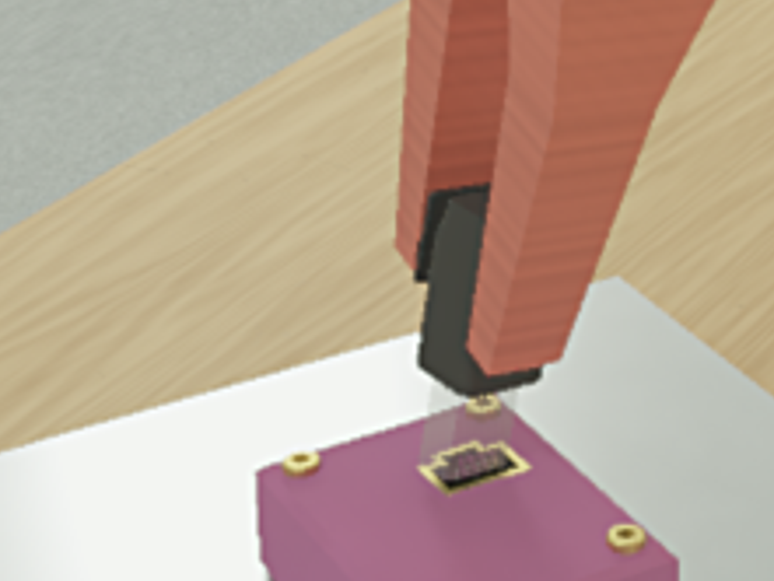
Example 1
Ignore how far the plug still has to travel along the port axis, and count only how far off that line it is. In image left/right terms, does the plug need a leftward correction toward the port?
No
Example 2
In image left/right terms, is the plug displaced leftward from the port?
Yes
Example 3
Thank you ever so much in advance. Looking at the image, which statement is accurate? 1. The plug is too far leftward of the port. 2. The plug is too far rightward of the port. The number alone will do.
1
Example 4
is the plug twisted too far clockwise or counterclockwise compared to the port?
counterclockwise
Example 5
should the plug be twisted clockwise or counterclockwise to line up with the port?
clockwise
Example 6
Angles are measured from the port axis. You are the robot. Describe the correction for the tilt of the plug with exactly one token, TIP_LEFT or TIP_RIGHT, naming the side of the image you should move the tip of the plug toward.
TIP_RIGHT
